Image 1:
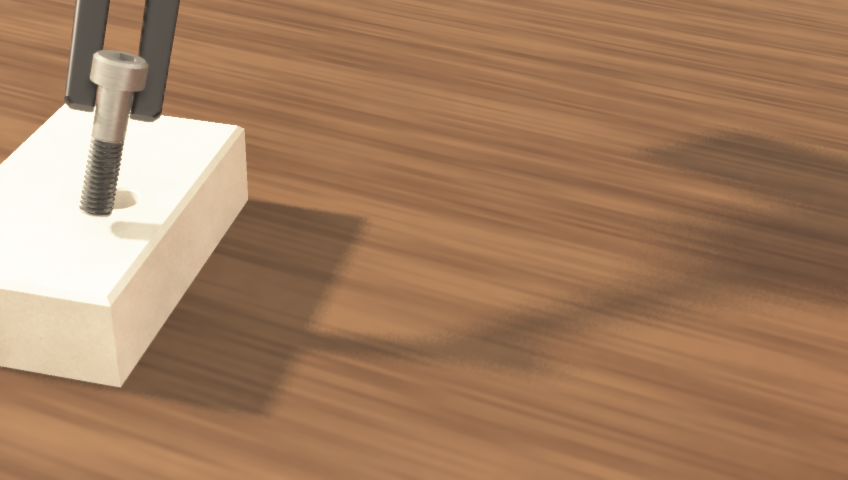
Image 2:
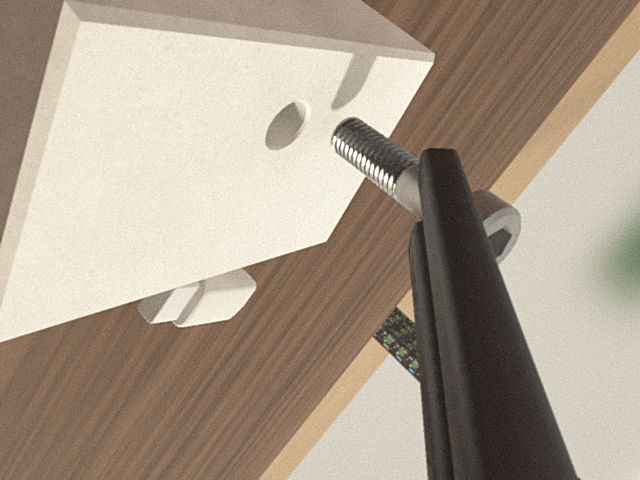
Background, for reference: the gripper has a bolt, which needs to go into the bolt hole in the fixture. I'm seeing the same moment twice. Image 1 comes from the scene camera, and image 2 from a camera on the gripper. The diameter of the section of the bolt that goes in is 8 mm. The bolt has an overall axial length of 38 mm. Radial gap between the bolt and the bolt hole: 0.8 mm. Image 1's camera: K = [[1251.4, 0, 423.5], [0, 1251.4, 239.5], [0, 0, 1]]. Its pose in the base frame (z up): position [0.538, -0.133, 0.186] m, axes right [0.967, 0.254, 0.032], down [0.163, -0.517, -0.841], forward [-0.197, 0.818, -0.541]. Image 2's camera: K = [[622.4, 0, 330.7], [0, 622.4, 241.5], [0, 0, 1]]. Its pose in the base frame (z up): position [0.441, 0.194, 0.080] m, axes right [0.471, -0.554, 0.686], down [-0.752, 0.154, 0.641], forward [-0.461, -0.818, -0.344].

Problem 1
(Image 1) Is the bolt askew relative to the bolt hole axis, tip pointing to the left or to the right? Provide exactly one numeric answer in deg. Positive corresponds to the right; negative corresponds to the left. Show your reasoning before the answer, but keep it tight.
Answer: Tip at [95, 211]
30 mm back along its center line: [116, 91]
If it were straight, that would be at [80, 98]
The difference has a component of 35.8 px to the right
At about 4.53 px/mm, that's 35.8 / 4.53 = 7.9 mm
Its rear end leans asin(7.9 / 30) = 15° that way, so its tip points to the left
So: -15
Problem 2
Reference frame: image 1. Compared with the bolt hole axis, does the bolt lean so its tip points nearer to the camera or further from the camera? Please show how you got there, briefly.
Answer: If it were straight, the bolt would be seen about 59° from end-on
It's seen about 69° from end-on
Its rear end leans 69 - 59 = 10° further from the camera, so its tip points nearer to the camera
So: nearer
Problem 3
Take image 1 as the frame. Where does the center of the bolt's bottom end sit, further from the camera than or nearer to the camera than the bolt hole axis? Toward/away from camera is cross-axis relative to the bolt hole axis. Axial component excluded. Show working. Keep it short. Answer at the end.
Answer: Image 1: tip at [95, 211], bolt hole at [119, 198]
Image 2: tip at [346, 134], bolt hole at [288, 125]
Let g be the gap along the axis, d the offset away from image 1's camera, and s the offset to the right in image 1
s ≈ -6.1 mm
In image 1 it looks -2.6 mm out along the axis: 0.86 g + 0.51 d + 0.01 s = -2.6
In image 2 it looks -5.9 mm across the axis (down is positive): 0.81 d - 0.59 s = -5.9
Solving: g = 4.0 mm, d = -11.7 mm
So: nearer
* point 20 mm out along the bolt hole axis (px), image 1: [111, 126]
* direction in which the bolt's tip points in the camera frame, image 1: [-0.24, 0.92, 0.32]
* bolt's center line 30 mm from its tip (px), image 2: [457, 217]
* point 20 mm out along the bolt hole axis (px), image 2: [369, 196]
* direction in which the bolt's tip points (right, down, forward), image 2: [-0.57, -0.54, 0.62]
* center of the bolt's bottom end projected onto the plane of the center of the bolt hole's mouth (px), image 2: [332, 122]
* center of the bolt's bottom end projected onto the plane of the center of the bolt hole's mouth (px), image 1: [97, 225]
